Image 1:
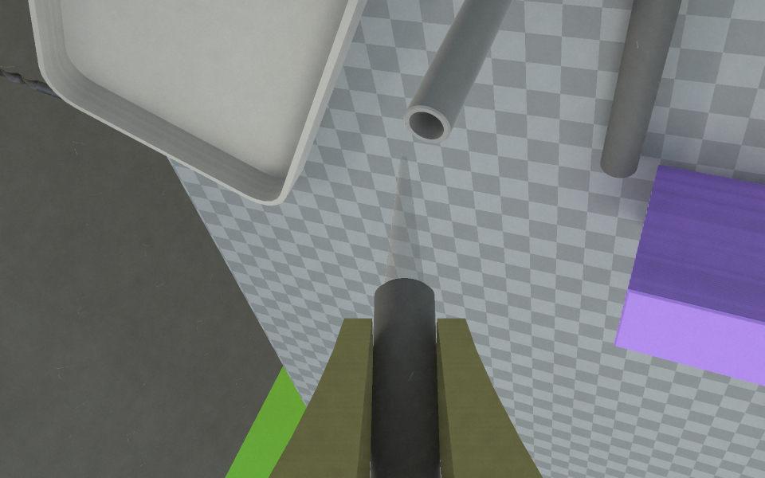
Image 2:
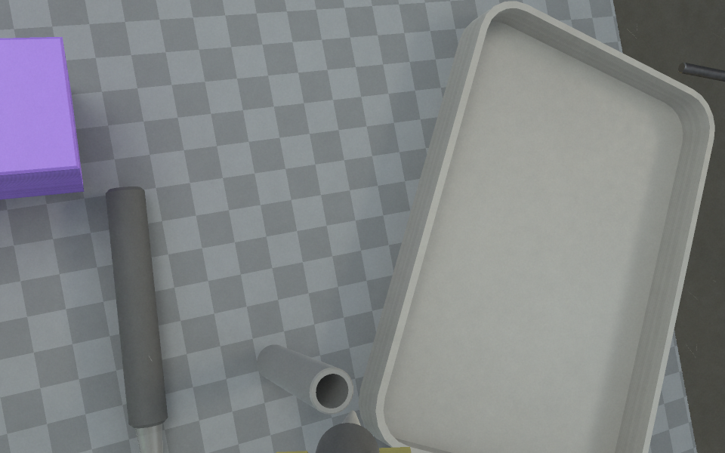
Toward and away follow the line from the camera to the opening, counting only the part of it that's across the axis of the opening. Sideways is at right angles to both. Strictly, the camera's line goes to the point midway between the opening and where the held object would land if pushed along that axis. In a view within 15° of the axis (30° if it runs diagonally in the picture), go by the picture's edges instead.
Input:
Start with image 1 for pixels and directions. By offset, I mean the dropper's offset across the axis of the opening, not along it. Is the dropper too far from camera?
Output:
No
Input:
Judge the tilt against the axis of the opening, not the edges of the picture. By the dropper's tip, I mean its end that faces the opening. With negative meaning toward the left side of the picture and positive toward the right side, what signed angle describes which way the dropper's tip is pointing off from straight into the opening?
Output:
-20°
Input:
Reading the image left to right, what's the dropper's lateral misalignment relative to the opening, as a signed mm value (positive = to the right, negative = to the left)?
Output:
-1.1 mm
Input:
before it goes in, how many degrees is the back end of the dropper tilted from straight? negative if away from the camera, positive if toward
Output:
+7°
